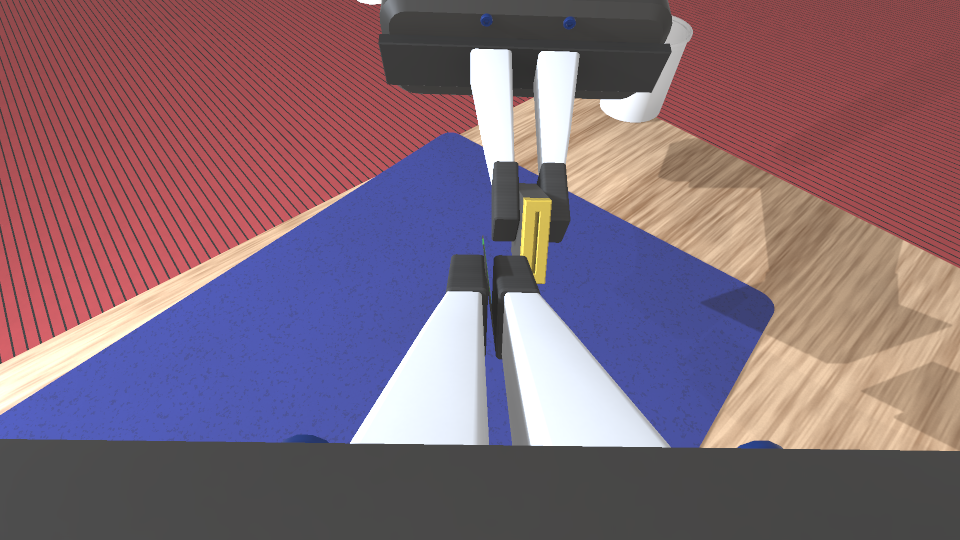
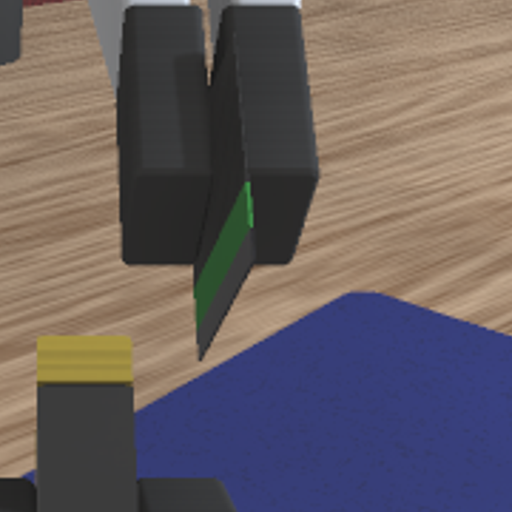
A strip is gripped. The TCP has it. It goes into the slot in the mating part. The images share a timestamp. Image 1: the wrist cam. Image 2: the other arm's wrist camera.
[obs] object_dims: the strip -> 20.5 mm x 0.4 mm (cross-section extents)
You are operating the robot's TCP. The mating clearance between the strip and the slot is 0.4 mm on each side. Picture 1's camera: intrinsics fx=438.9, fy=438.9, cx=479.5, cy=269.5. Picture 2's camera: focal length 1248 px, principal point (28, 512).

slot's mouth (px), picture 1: (535, 243)
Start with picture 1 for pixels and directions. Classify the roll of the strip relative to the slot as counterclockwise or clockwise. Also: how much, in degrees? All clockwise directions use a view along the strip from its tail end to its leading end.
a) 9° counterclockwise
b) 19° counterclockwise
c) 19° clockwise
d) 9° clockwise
a
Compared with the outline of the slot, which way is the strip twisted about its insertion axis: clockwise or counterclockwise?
It's twisted counterclockwise.
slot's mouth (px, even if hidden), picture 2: (78, 409)
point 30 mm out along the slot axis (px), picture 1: (550, 274)
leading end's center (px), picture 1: (486, 267)
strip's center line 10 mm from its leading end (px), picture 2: (219, 239)
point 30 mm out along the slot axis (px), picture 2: (74, 175)
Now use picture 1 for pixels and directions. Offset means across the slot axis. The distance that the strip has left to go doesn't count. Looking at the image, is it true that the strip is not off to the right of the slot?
Yes
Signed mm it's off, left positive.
17 mm
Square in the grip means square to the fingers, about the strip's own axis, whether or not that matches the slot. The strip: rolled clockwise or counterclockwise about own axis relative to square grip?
counterclockwise
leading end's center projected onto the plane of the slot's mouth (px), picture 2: (234, 428)
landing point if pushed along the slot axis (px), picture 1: (485, 253)
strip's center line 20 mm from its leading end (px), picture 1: (488, 292)
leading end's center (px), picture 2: (225, 314)
